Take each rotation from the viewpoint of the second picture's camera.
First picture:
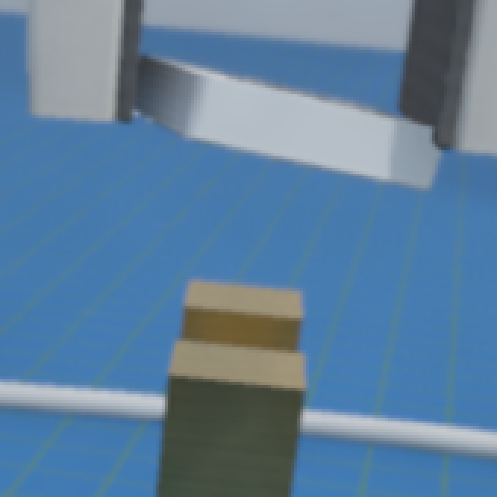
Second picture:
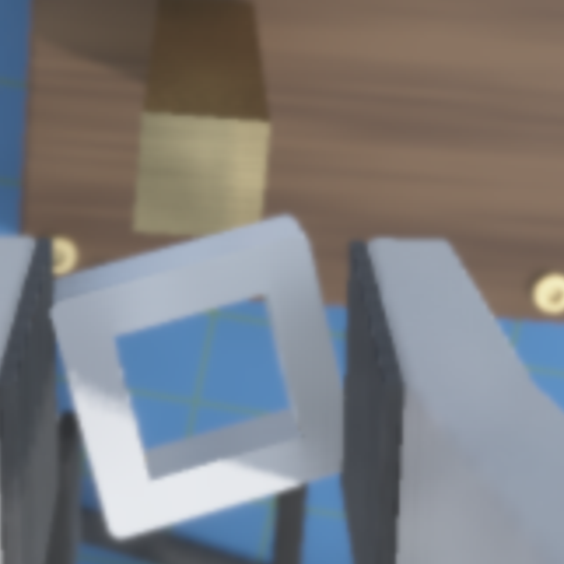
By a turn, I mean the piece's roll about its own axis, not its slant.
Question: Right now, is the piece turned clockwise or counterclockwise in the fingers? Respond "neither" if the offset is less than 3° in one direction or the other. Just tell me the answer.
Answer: Counterclockwise
